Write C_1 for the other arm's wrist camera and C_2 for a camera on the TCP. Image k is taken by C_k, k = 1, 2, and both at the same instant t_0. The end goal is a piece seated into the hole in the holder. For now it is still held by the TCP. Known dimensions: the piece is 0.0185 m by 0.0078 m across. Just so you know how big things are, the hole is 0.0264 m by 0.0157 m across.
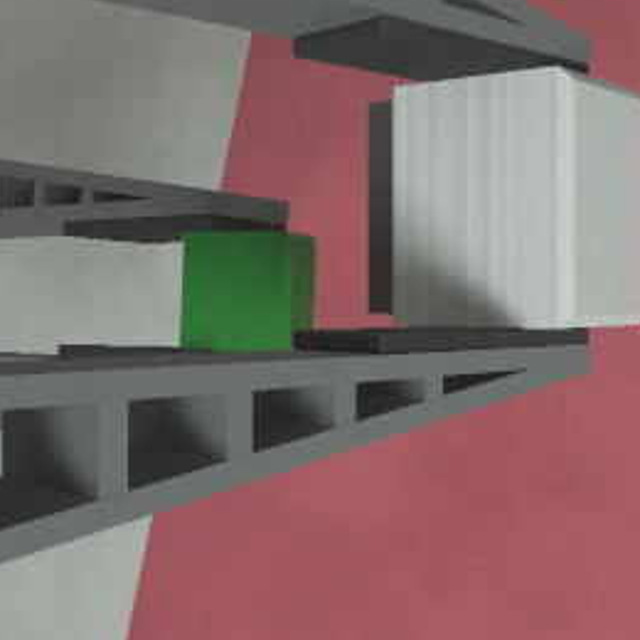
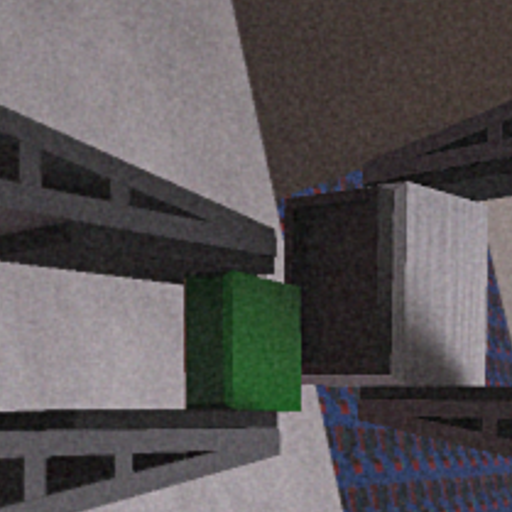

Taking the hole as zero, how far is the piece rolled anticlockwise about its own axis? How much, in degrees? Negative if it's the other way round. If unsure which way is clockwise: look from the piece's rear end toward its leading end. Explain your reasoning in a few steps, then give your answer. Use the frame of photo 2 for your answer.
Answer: Across its leading end, its midline runs from (280, 295) to (281, 406)
Matched to the hole, that would run from (282, 295) to (279, 406)
So it's rolled about 2° anticlockwise
Final answer: 2

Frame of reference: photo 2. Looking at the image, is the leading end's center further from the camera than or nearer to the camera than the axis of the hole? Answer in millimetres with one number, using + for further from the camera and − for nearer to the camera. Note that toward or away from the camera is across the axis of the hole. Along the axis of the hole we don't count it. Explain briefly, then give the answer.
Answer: Photo 2: leading end at (280, 350), hole at (328, 283)
Photo 1: leading end at (303, 293), hole at (412, 212)
Let g be the gap along the axis, d the offset away from photo 2's camera, and s the offset downward in photo 2
s ≈ 11.3 mm
In photo 2 it looks 5.5 mm out along the axis: 0.61 g + 0.79 d - 0.04 s = 5.5
In photo 1 it looks 17.4 mm out along the axis: 0.77 g - 0.64 d - 0.02 s = 17.4
Solving: g = 17.8 mm, d = -6.2 mm
Final answer: -6.2

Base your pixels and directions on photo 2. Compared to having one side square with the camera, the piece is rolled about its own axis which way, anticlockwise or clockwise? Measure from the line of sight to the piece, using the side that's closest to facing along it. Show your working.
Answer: Across its leading end, its midline runs from (280, 295) to (281, 406)
Square to the camera, that would run from (288, 295) to (273, 406)
So it's rolled about 9° anticlockwise
Final answer: anticlockwise

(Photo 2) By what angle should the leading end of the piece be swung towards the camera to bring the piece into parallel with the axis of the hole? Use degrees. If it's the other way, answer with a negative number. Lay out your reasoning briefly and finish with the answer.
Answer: If it were straight, the piece would be seen about 39° from end-on
It's seen about 29° from end-on
Its rear end leans 39 - 29 = 10° nearer to the camera, so its leading end points further from the camera
Final answer: 10
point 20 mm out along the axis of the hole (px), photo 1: (314, 217)
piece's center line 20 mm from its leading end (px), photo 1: (199, 291)
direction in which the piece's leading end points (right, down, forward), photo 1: [0.93, 0.02, -0.37]
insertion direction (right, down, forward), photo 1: [0.85, 0.00, -0.53]
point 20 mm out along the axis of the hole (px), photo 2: (249, 271)
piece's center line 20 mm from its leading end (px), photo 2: (208, 341)
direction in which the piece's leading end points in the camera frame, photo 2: [0.49, 0.01, 0.87]
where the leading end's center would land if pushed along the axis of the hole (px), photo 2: (350, 355)
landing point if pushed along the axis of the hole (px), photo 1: (391, 293)

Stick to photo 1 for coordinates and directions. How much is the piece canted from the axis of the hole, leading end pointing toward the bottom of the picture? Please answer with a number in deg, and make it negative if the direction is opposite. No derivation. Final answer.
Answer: 1

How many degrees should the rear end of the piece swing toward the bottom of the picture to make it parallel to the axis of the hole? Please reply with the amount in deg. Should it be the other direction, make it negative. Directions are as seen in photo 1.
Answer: 1
